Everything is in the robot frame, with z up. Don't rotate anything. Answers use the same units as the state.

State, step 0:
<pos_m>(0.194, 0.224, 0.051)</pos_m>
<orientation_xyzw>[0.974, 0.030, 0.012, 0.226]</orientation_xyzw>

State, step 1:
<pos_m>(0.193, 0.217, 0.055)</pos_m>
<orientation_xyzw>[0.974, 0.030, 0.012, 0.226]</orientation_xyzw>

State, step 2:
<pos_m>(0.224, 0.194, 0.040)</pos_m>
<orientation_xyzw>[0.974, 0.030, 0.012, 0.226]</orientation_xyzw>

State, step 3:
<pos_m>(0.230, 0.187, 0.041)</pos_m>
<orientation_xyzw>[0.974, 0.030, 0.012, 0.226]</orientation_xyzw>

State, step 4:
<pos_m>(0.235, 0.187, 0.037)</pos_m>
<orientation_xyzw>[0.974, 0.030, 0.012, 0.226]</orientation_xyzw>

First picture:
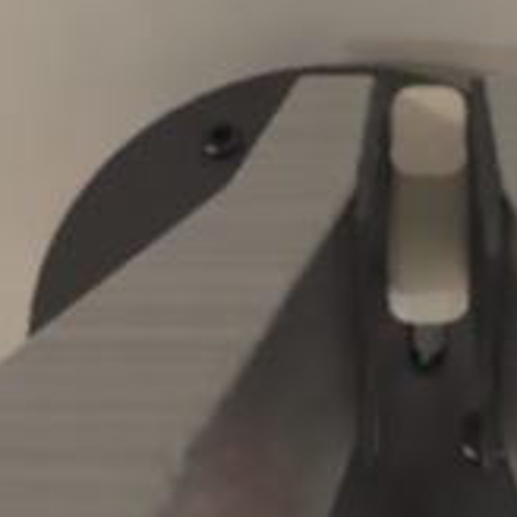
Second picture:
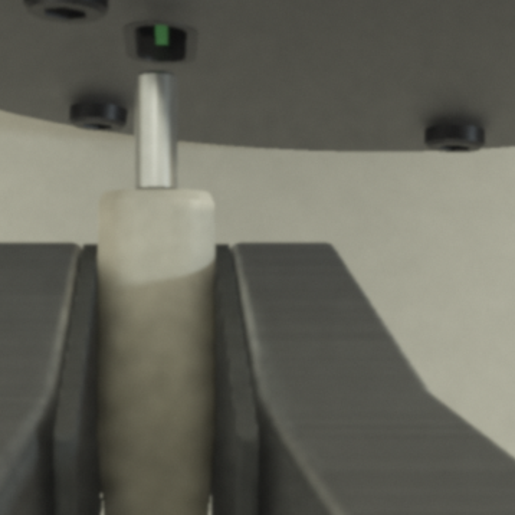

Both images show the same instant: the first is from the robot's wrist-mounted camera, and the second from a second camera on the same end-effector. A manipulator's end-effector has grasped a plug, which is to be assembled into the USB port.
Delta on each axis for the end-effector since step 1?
(0.042, -0.030, -0.018)
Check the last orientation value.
[0.974, 0.030, 0.012, 0.226]
